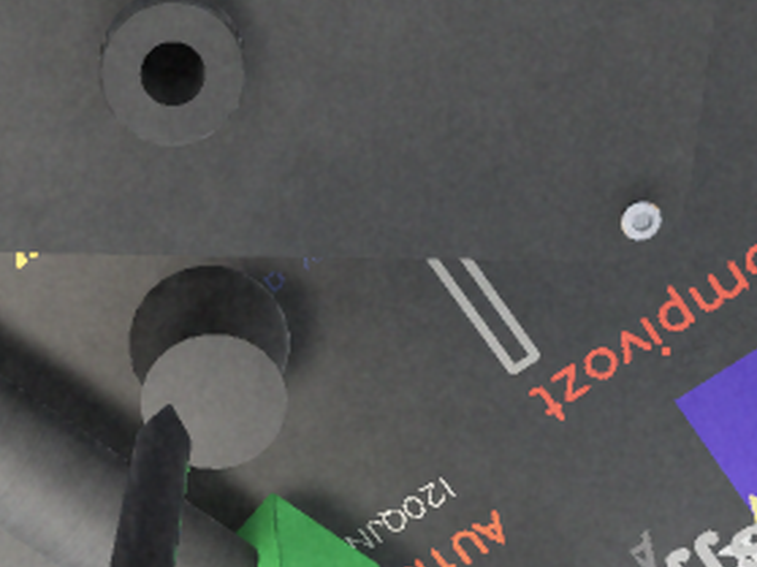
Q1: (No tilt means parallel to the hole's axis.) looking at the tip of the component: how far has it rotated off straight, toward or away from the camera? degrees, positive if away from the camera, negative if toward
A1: -2°
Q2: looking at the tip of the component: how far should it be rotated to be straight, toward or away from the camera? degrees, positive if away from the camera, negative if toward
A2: +2°
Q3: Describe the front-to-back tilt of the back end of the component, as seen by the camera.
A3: Leaning away from the camera
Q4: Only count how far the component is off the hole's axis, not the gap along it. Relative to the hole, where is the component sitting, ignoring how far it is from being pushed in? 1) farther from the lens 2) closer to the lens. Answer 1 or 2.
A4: 1
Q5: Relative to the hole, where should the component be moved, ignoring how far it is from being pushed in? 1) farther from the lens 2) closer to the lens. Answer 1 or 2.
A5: 2
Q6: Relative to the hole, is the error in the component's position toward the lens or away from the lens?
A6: Away from the lens
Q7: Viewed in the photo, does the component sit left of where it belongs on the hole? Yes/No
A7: Yes
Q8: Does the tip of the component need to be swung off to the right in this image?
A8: No.
